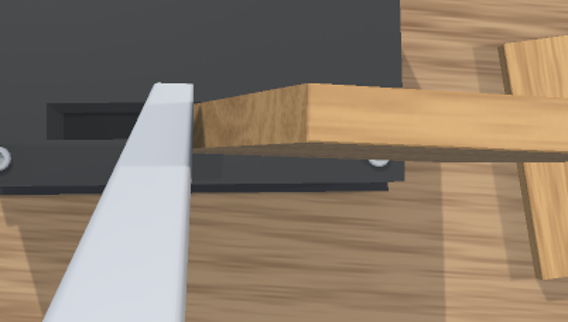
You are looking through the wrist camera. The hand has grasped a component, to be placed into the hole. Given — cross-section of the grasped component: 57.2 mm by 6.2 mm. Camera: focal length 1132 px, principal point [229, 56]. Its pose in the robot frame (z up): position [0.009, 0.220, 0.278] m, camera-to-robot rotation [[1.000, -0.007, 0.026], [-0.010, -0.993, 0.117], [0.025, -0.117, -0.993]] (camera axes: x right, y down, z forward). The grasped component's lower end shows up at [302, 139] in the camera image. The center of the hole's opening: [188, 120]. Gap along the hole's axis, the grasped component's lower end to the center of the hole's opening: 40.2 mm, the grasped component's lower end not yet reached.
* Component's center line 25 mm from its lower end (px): [363, 135]
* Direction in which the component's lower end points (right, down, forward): [-0.31, 0.09, 0.95]

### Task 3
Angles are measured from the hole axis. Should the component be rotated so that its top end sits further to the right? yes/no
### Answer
no

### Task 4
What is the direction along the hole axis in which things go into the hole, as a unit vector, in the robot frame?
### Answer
[0.00, 0.00, -1.00]
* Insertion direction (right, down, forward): [-0.03, 0.12, 0.99]
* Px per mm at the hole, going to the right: 4.8
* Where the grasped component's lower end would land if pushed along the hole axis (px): [285, 147]

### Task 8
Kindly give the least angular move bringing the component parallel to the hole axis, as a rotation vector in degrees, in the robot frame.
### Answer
[-1, -17, 0]
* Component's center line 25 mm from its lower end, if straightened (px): [317, 131]

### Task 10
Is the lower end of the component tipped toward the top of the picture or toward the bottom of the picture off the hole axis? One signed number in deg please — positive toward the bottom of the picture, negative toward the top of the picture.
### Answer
-1

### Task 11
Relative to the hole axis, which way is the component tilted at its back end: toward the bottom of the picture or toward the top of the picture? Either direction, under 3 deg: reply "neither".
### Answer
neither

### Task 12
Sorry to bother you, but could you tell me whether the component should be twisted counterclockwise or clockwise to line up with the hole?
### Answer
Counterclockwise

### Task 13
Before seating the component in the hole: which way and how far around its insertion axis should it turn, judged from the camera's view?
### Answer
counterclockwise 2°

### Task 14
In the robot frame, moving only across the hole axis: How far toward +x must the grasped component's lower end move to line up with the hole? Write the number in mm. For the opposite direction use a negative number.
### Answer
-20.2

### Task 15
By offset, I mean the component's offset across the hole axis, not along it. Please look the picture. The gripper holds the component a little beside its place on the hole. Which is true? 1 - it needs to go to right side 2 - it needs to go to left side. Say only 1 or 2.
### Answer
2

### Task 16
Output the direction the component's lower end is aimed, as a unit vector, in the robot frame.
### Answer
[-0.29, 0.02, -0.96]
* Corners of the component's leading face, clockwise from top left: [142, 113], [450, 128], [450, 162], [140, 151]

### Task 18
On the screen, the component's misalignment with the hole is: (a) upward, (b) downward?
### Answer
(b) downward

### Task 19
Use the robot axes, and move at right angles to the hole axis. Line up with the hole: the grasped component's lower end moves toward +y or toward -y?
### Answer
+y
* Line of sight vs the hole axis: 4 deg

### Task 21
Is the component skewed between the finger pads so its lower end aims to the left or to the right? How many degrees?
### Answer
17 deg left
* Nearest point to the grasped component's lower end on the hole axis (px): [185, 106]
